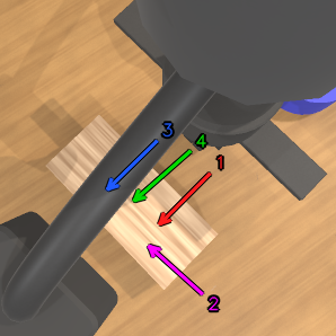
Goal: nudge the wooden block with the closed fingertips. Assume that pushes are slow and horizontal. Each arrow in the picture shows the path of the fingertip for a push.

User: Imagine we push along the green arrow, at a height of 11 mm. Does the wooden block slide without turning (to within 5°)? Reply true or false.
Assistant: true
